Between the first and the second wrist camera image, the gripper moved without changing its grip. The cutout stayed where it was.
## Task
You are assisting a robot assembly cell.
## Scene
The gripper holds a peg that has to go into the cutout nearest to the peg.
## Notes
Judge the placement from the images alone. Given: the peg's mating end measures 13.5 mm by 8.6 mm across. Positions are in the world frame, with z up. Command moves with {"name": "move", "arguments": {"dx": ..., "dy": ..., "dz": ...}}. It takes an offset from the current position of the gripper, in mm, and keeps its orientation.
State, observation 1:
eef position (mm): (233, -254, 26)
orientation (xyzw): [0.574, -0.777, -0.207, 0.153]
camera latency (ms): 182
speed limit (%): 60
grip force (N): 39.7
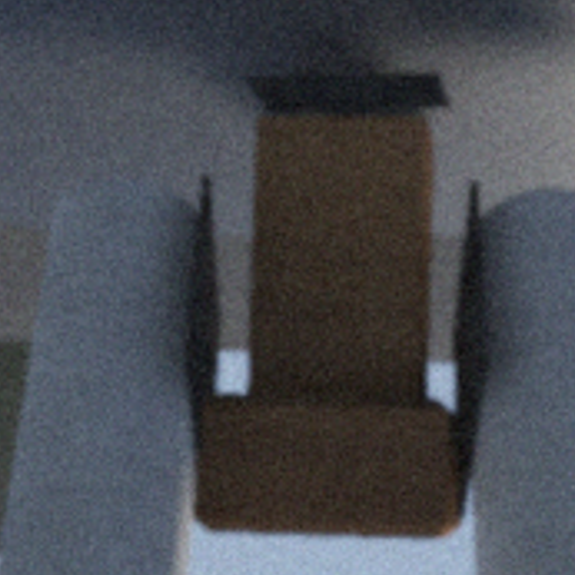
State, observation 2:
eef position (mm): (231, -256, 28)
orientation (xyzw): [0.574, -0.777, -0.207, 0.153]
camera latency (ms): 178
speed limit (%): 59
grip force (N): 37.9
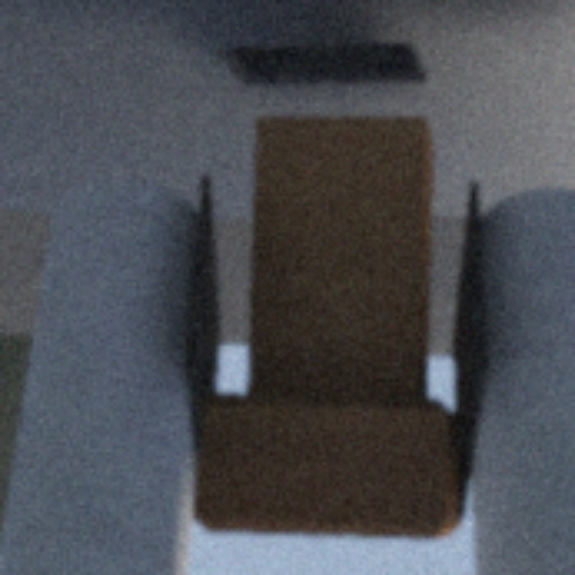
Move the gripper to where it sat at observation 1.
{"name": "move", "arguments": {"dx": 2, "dy": 2, "dz": -2}}
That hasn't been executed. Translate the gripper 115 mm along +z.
{"name": "move", "arguments": {"dx": 0, "dy": 0, "dz": 115}}
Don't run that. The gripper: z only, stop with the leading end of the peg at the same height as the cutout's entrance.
{"name": "move", "arguments": {"dx": 0, "dy": 0, "dz": -3}}
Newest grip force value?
37.9 N
